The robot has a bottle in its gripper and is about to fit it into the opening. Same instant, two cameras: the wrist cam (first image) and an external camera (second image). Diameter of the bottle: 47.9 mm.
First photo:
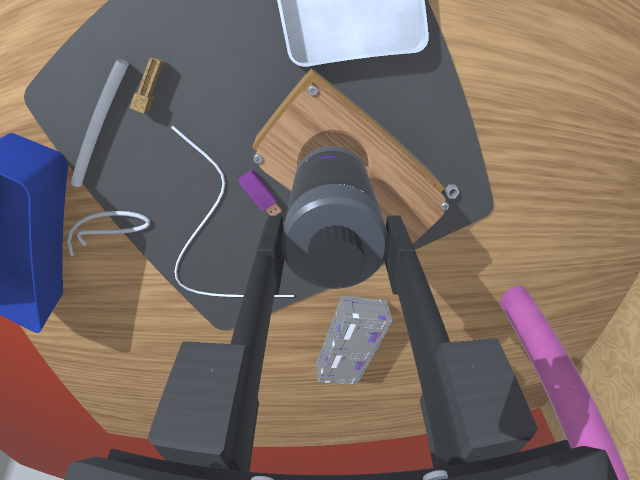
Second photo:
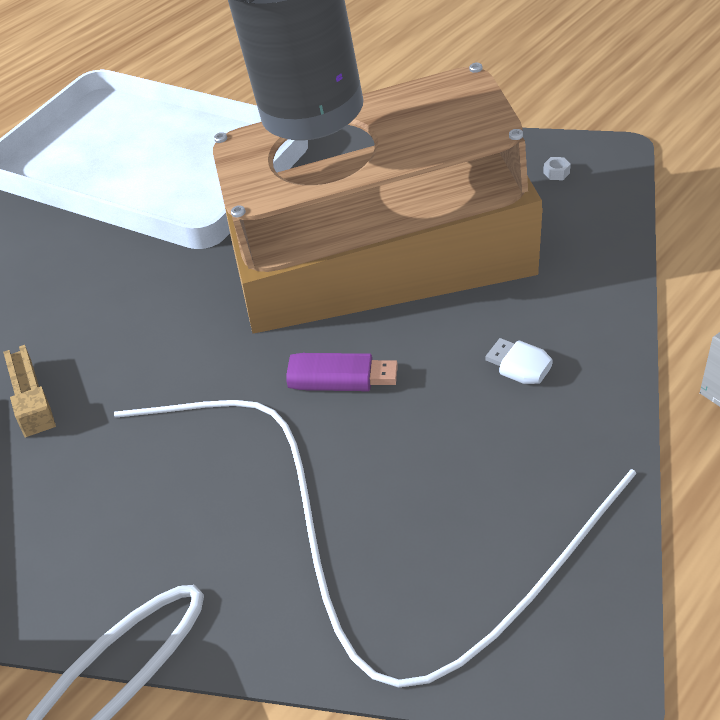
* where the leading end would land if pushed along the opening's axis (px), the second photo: (322, 154)

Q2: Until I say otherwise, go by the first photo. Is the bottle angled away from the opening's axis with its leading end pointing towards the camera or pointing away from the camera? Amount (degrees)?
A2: 0°
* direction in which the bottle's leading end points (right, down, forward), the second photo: [0.16, 0.68, 0.72]
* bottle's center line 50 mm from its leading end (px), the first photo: (333, 214)
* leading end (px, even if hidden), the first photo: (331, 180)
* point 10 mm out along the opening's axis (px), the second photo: (318, 132)
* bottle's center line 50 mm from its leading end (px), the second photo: (289, 12)

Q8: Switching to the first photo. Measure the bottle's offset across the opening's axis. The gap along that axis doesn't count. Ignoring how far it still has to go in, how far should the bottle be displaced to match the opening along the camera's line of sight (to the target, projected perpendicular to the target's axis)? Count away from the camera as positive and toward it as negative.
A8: -1.8 mm
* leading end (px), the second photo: (312, 111)
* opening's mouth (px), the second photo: (322, 150)
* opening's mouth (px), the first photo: (334, 166)

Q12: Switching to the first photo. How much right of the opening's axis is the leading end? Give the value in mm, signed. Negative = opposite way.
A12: -2.8

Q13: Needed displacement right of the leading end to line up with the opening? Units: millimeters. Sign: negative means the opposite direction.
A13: 2.8
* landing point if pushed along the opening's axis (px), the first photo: (330, 168)
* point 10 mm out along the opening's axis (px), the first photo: (334, 170)
